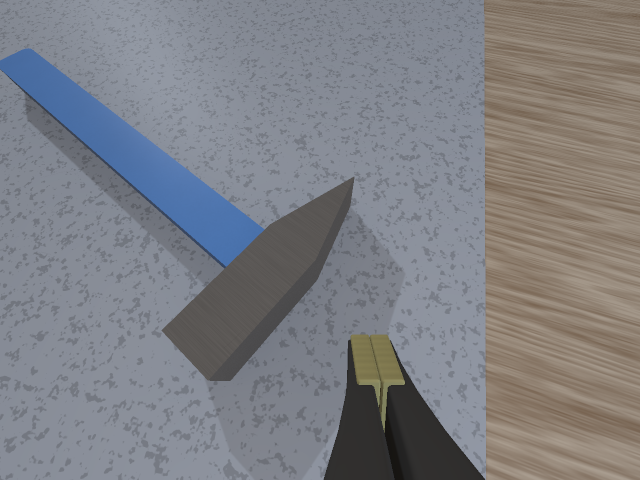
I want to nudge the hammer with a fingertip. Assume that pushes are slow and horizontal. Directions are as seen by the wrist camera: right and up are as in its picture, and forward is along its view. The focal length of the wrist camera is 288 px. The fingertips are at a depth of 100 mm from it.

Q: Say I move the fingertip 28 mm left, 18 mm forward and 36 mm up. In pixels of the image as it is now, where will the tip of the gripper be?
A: (292, 252)

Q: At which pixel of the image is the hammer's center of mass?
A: (244, 258)

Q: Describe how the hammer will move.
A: It slides, and turns counterclockwise by about 15° (seen from above).
